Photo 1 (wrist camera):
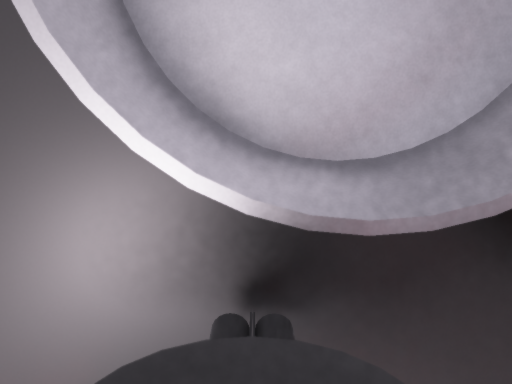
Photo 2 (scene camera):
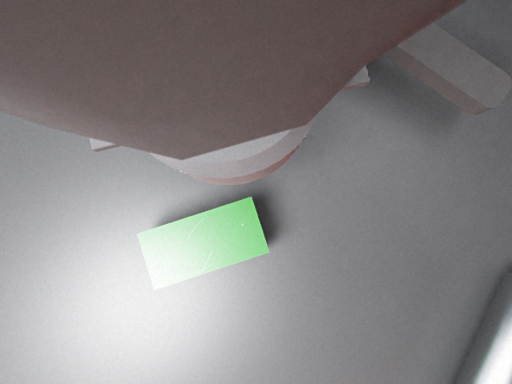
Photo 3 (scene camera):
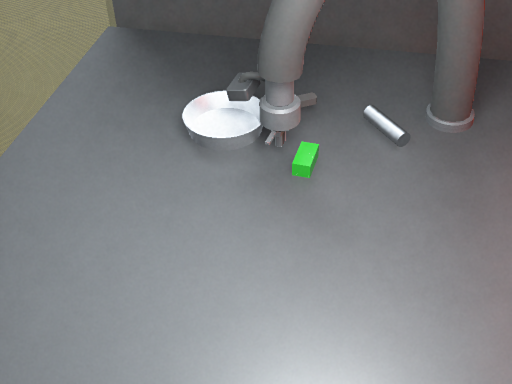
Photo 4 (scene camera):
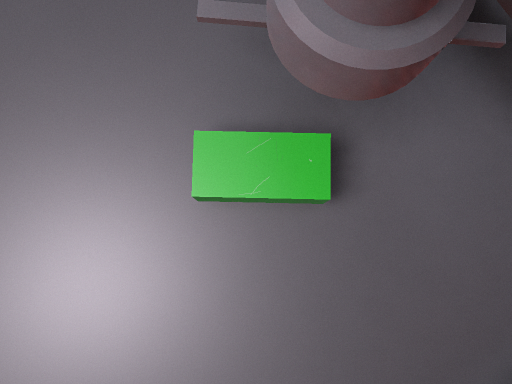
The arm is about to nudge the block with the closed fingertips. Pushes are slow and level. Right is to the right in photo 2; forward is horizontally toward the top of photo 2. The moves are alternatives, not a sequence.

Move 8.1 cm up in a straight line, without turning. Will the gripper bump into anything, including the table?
No

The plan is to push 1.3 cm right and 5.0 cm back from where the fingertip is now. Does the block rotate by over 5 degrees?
Yes

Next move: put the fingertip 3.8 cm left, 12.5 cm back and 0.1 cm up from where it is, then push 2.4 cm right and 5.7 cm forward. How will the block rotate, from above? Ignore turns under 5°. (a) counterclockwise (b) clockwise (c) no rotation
c

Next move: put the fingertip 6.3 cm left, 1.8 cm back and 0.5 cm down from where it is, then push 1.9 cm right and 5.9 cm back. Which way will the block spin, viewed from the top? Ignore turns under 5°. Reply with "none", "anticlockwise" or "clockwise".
anticlockwise

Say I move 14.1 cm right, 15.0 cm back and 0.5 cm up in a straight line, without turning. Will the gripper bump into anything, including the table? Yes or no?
Yes

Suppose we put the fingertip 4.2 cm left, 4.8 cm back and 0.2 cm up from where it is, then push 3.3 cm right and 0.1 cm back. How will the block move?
It slides, and turns clockwise by about 10° (seen from above).

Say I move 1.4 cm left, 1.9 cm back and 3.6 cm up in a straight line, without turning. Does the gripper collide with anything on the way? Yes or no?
No

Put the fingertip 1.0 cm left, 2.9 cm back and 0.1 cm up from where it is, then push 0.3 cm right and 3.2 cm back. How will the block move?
It slides, and turns clockwise by about 20° (seen from above).

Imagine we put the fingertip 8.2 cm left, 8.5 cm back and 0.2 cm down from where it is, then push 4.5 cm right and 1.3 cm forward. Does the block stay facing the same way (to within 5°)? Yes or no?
Yes

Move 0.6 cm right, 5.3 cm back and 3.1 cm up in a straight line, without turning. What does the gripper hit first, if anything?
Nothing

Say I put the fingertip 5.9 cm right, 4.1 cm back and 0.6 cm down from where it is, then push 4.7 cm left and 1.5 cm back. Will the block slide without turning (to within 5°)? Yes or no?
Yes

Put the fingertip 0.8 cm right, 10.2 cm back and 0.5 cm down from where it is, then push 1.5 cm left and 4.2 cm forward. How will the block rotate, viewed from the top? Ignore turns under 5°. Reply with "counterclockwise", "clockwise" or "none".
counterclockwise
